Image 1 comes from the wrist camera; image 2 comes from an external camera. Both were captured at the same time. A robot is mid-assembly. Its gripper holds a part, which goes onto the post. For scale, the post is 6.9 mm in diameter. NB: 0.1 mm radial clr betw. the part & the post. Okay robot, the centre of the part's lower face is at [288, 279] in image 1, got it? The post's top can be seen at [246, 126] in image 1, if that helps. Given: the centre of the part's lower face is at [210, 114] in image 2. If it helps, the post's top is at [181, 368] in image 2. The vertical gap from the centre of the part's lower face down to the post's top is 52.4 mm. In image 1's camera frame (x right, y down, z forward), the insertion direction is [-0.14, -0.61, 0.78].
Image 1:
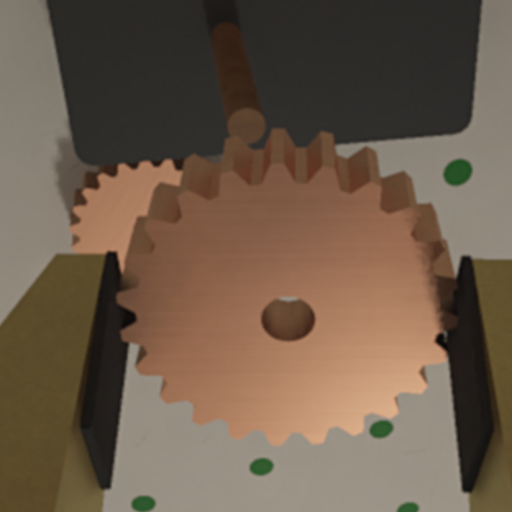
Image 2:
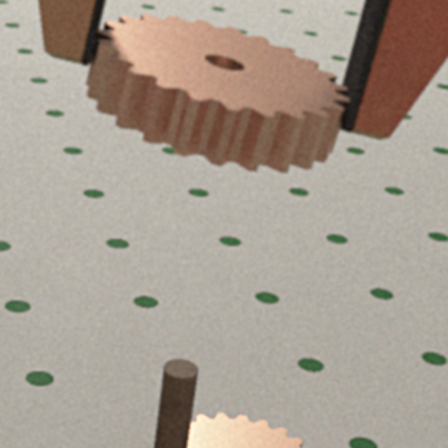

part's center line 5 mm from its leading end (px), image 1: [288, 299]
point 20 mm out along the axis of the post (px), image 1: [258, 177]
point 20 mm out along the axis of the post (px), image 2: [193, 277]
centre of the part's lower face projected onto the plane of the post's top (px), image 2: [176, 369]
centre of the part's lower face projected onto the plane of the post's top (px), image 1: [251, 122]
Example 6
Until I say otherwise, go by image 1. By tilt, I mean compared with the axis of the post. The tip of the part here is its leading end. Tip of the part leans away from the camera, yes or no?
Yes
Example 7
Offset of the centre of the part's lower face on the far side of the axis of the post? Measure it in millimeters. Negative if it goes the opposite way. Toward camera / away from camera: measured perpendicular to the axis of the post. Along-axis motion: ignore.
-1
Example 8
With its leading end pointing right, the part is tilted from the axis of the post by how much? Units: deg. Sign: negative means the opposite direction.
7.6
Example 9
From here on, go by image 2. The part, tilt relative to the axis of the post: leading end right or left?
left
